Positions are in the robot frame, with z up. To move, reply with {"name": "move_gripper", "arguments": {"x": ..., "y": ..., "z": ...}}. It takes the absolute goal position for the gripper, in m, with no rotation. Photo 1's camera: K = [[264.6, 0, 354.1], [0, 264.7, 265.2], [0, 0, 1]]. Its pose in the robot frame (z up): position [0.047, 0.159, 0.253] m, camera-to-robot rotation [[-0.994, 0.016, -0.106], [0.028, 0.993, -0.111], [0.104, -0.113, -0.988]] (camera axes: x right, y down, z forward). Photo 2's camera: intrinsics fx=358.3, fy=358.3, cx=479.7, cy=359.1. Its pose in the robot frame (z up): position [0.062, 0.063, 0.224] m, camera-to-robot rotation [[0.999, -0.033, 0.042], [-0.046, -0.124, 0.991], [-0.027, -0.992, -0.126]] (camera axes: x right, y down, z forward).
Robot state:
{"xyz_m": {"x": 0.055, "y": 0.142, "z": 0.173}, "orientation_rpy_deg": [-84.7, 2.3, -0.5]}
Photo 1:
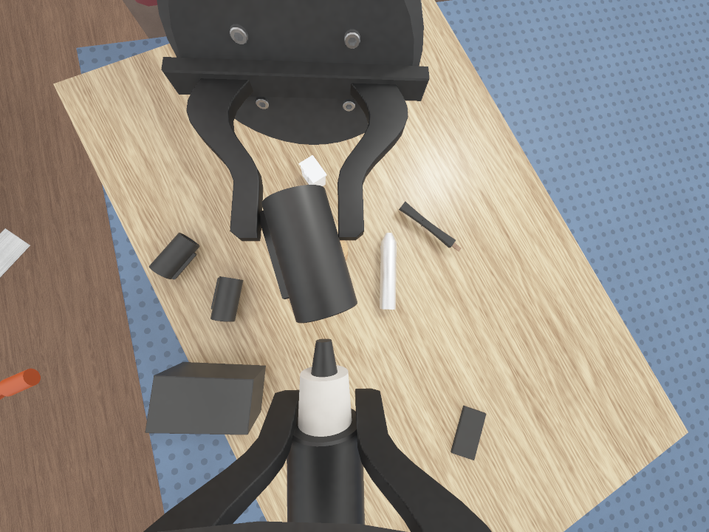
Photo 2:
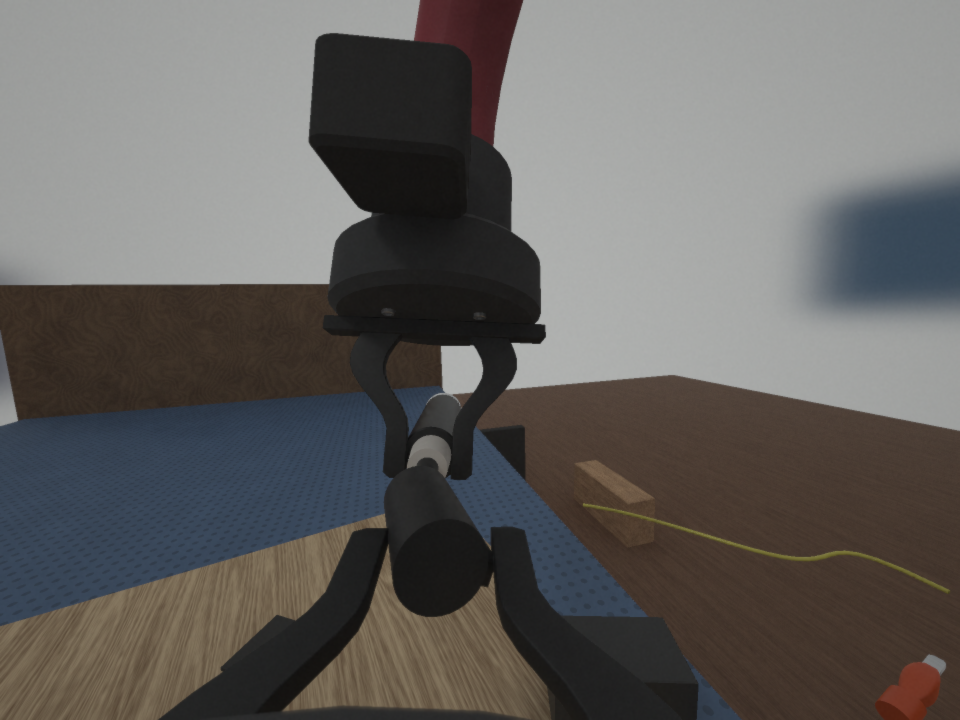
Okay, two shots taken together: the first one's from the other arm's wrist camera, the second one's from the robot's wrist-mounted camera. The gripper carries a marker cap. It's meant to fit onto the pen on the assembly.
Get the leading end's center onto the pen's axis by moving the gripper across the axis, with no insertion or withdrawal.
{"name": "move_gripper", "arguments": {"x": 0.056, "y": 0.142, "z": 0.176}}
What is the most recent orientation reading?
[-84.7, 2.3, -0.5]
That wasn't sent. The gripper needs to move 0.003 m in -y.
{"name": "move_gripper", "arguments": {"x": 0.055, "y": 0.139, "z": 0.173}}
